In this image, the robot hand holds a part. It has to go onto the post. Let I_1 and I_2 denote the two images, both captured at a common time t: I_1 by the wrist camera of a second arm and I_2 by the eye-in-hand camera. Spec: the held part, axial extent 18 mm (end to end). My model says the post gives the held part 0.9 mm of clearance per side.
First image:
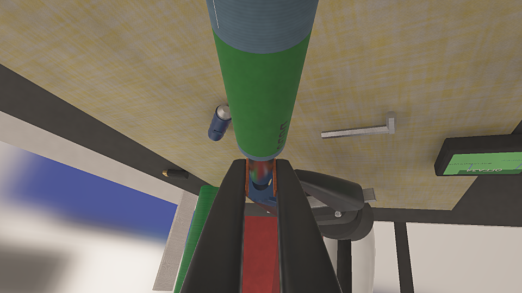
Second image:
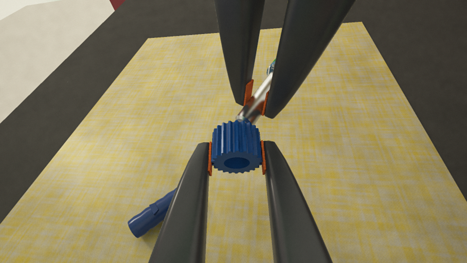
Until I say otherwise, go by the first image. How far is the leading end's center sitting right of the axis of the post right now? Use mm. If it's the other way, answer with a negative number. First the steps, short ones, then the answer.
Leading end at [261, 179], post at [260, 175]
Gap along the axis ≈ 7.9 mm
Pushed straight on, it lands at [261, 175]
Its miss has a component of 0.9 px right
Scale that way ≈ 1.79 px/mm
Offset = 0.9 / 1.79 = 0.5 mm
Final answer: +0.5
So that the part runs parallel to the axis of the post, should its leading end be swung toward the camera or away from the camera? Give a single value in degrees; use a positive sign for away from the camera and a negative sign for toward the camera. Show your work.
Leading end at [261, 179]
10 mm back along its center line: [270, 182]
If it were straight, that would be at [261, 183]
The difference has a component of 0.0 px toward the camera
At about 1.56 px/mm, that's 0.0 / 1.56 = 0.0 mm
Its rear end leans asin(0.0 / 10) = 0° that way
Final answer: 0
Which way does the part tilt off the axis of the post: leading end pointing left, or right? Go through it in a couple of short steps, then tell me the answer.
Leading end at [261, 179]
10 mm back along its center line: [270, 182]
If it were straight, that would be at [261, 183]
The difference has a component of 8.8 px right
At about 1.6 px/mm, that's 8.8 / 1.6 = 5.5 mm
Its rear end leans asin(5.5 / 10) = 33° that way, so its leading end points left
Final answer: left
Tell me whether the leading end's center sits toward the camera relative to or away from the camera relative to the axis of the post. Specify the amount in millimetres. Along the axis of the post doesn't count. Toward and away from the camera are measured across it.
0.0 mm
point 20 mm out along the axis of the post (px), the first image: [260, 184]
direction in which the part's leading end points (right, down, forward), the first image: [-0.55, -0.34, -0.76]
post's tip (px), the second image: [242, 124]
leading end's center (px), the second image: [236, 134]
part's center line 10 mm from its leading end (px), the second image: [236, 149]
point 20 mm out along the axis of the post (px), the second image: [223, 149]
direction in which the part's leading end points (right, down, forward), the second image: [-0.01, -0.82, 0.57]
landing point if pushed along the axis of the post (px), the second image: [243, 124]
